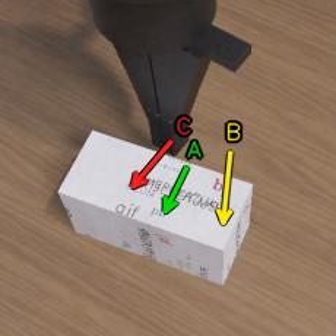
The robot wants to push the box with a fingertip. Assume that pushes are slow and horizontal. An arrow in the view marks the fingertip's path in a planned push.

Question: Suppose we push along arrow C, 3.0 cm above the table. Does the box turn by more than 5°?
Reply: Yes
